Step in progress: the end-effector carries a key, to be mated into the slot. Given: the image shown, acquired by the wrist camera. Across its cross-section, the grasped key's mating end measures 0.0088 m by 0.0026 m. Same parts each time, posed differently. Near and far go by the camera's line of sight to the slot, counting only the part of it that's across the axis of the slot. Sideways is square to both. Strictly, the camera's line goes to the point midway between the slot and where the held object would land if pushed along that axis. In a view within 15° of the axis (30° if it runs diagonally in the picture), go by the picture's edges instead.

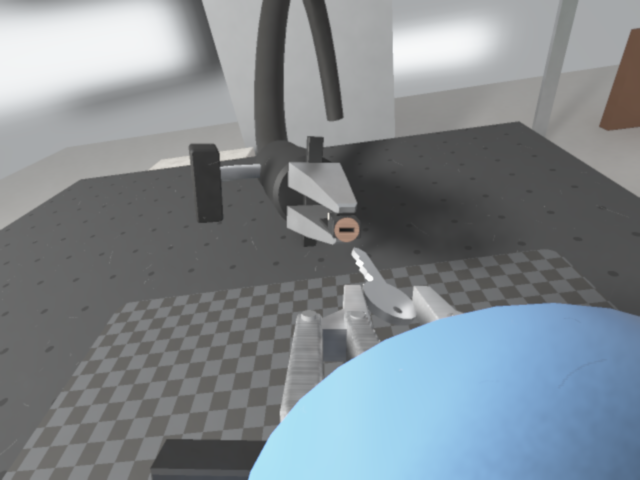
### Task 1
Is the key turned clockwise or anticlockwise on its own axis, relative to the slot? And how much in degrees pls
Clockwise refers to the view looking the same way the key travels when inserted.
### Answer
18 degrees clockwise
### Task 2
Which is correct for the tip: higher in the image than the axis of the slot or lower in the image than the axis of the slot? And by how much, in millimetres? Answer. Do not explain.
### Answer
4.3 mm lower
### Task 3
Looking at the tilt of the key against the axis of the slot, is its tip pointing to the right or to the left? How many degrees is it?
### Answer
10 degrees left
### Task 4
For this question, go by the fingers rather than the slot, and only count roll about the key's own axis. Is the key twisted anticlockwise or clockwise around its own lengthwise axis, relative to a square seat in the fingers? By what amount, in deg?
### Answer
21 degrees clockwise
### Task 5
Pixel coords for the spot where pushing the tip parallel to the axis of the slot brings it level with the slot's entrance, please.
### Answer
(346, 236)
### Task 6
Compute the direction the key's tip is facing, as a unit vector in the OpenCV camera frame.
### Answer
[-0.23, -0.48, 0.84]

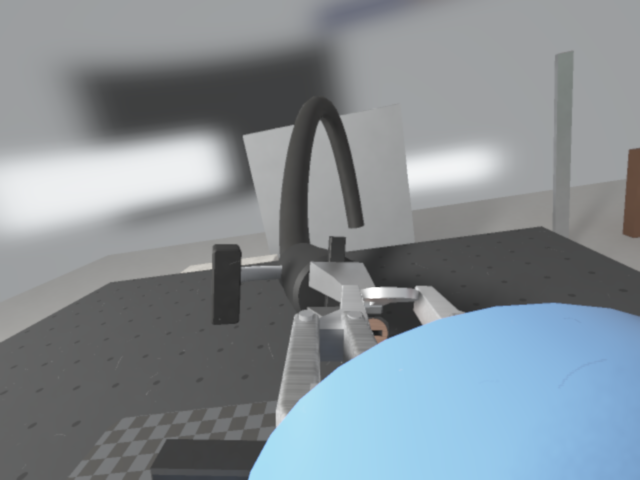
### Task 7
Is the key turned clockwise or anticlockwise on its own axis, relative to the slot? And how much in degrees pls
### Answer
0 degrees
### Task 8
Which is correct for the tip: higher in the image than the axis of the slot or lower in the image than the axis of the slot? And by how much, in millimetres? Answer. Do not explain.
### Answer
15.7 mm higher
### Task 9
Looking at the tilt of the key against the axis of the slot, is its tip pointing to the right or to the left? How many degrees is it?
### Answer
1 degree right
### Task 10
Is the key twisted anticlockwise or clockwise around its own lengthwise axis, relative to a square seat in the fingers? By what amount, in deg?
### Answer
0 degrees
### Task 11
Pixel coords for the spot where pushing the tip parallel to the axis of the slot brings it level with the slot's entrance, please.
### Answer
(373, 302)
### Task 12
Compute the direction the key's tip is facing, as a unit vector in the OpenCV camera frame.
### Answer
[0.03, 0.26, 0.96]

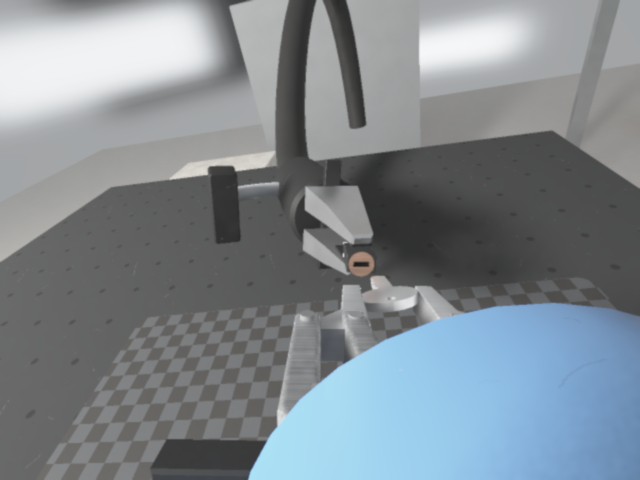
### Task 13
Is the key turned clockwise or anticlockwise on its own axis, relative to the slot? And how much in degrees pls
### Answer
11 degrees anticlockwise
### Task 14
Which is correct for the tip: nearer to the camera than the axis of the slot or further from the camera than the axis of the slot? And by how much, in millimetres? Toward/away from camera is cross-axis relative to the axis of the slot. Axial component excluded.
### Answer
4.3 mm further
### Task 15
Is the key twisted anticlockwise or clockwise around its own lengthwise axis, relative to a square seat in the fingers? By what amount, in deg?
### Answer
11 degrees anticlockwise
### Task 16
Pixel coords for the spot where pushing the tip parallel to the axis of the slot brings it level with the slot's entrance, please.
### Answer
(370, 268)
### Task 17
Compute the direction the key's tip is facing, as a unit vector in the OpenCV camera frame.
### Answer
[0.05, -0.08, 1.00]

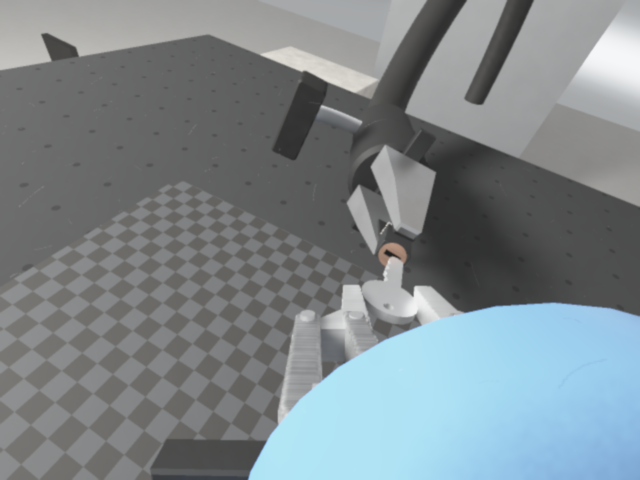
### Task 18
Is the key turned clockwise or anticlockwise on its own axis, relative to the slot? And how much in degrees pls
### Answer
13 degrees anticlockwise
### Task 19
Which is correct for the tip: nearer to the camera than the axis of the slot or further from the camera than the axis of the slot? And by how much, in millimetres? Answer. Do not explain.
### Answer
1.2 mm nearer
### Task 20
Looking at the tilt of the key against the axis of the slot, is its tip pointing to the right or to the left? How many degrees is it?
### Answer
0 degrees
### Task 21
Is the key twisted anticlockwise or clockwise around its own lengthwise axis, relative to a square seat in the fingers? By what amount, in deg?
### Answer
14 degrees clockwise
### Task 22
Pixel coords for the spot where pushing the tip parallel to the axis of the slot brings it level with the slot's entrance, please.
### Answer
(395, 254)
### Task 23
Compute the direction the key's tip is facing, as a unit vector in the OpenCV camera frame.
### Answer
[0.27, -0.35, 0.90]

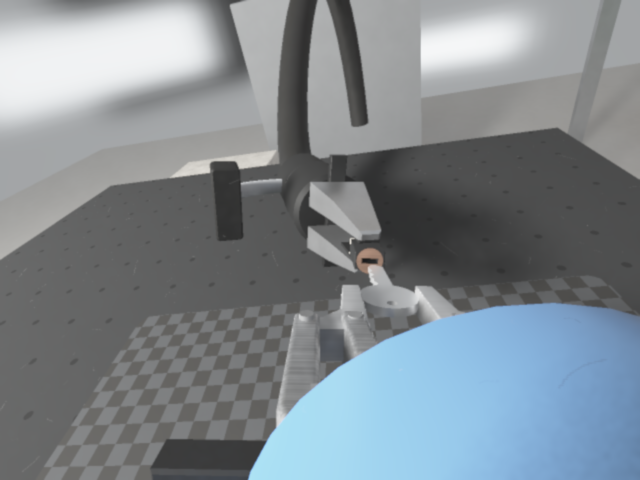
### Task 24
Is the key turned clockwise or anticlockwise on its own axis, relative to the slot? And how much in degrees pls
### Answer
0 degrees
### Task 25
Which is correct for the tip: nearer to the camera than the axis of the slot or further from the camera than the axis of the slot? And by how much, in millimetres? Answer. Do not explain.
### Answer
0.0 mm
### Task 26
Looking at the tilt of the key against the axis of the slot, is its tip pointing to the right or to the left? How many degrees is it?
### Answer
0 degrees
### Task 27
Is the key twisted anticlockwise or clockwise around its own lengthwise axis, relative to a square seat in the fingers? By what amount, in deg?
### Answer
0 degrees
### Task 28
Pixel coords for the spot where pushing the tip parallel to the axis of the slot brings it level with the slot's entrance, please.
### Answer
(369, 261)
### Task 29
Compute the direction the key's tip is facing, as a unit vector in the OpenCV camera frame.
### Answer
[0.01, -0.24, 0.97]

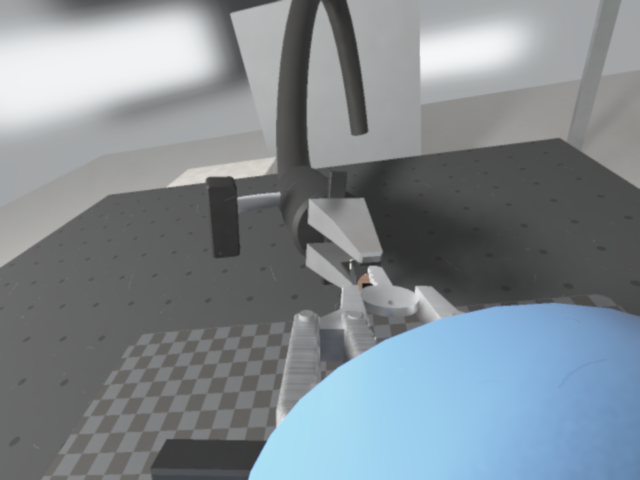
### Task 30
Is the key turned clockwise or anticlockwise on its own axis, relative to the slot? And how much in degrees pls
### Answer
0 degrees
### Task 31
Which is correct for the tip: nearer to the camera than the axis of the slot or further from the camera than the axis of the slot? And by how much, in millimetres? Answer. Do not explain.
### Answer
8.9 mm nearer
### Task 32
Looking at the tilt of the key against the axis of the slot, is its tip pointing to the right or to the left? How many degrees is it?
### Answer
0 degrees
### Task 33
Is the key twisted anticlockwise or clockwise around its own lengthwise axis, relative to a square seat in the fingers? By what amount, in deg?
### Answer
0 degrees
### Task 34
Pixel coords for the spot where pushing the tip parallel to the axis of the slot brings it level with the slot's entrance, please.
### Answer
(372, 268)
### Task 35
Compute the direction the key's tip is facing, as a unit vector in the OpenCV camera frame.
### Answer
[0.01, -0.22, 0.97]

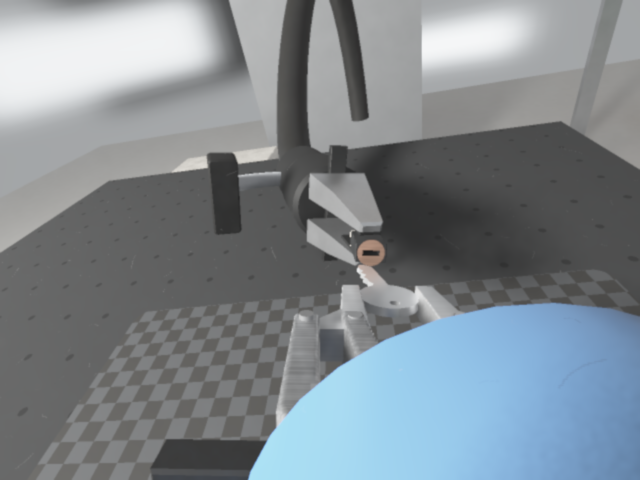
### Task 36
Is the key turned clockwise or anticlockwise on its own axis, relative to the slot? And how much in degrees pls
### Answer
0 degrees
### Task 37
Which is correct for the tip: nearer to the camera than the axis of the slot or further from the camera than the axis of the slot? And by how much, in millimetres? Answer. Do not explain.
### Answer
2.8 mm further
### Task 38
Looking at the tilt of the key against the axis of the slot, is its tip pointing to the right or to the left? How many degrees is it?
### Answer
8 degrees left
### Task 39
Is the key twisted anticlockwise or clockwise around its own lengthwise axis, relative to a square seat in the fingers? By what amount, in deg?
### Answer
0 degrees
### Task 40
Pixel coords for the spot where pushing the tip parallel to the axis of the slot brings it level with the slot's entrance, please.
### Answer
(359, 263)
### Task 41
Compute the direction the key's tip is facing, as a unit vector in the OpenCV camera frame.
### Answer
[-0.14, -0.24, 0.96]

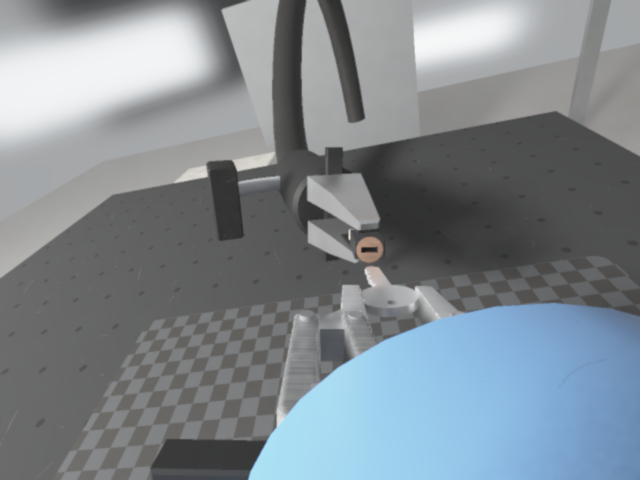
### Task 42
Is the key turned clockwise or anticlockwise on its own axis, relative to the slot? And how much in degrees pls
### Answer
3 degrees anticlockwise
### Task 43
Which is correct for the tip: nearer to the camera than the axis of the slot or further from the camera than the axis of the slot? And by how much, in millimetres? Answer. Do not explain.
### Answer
5.9 mm further
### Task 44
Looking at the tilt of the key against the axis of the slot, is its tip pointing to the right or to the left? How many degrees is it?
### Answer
3 degrees left
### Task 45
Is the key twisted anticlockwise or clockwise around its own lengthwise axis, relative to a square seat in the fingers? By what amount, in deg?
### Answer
6 degrees anticlockwise
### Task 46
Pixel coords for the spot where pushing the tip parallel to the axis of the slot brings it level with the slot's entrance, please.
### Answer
(366, 262)
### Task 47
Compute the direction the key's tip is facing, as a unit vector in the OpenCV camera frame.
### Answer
[-0.04, -0.21, 0.98]
